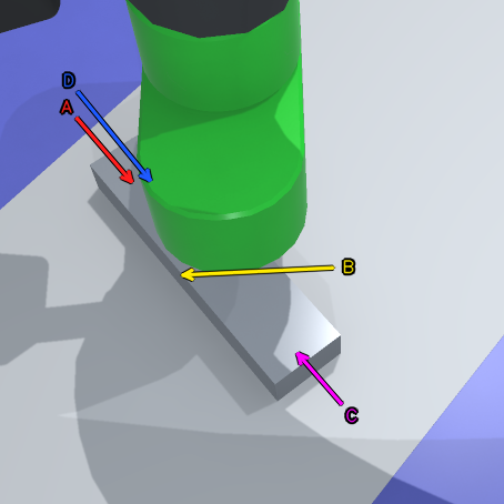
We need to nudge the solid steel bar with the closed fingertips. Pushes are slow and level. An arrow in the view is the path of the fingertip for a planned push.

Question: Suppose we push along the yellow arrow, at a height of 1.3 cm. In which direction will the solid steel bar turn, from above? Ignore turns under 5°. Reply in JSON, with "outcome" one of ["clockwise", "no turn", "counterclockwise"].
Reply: {"outcome": "clockwise"}
